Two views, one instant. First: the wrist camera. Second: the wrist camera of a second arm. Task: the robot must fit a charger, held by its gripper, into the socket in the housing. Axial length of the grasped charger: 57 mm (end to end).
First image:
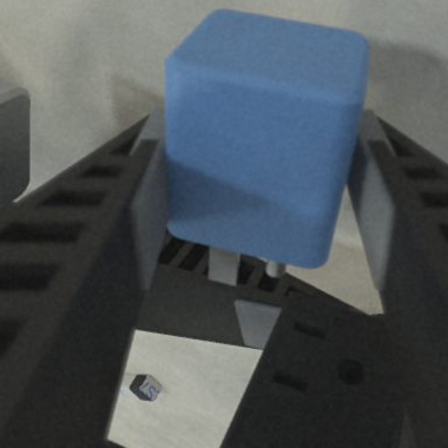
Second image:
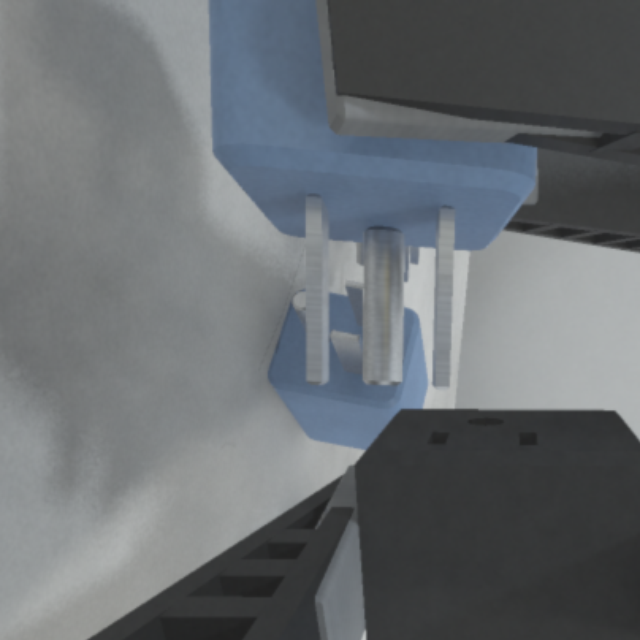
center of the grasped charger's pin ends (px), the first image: (251, 264)
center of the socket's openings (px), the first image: (323, 362)
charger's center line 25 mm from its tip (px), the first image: (260, 183)
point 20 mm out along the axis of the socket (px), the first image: (325, 293)
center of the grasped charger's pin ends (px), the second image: (381, 385)
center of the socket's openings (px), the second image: (484, 430)
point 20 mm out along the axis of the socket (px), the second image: (484, 290)
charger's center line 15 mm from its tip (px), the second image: (383, 248)
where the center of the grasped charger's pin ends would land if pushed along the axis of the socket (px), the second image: (385, 470)
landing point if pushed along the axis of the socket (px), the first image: (253, 295)
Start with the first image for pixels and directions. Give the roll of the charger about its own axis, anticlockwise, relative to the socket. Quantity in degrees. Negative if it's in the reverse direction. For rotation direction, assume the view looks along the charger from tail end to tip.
+10
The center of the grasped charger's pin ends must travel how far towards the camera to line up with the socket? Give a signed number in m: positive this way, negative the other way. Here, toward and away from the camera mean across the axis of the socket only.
+0.018
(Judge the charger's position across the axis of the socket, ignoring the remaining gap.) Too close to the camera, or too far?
Too far.
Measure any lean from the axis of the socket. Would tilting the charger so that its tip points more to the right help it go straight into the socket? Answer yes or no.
yes
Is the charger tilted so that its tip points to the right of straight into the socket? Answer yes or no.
no
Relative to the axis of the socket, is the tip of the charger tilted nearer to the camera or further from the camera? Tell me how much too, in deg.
5° further
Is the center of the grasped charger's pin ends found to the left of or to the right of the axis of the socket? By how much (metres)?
0.016 m left
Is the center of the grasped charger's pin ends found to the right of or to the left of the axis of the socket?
left
